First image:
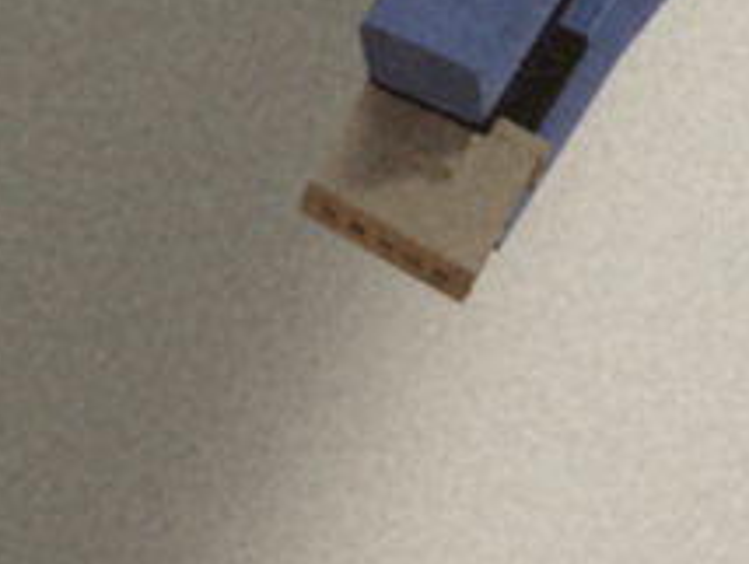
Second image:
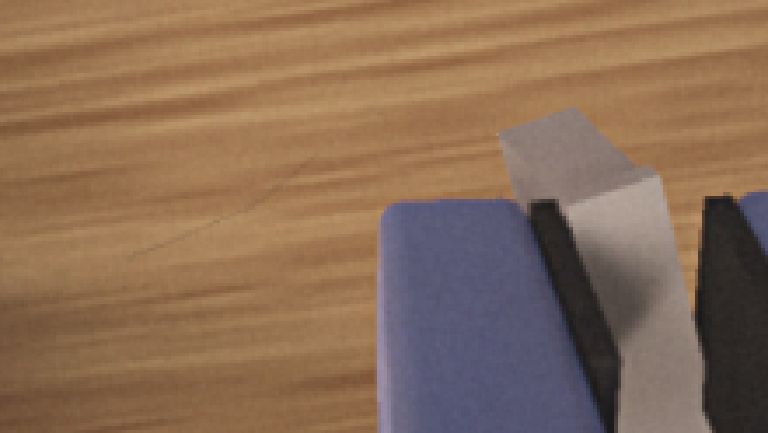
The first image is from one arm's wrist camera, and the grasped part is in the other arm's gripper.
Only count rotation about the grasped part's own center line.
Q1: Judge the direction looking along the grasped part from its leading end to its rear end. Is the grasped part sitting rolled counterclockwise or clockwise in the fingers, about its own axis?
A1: clockwise
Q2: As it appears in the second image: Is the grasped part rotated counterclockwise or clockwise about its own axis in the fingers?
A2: counterclockwise
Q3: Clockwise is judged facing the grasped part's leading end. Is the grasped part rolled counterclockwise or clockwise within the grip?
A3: clockwise
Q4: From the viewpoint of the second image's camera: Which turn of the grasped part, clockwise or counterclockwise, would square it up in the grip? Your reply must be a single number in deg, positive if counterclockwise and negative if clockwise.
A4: -15
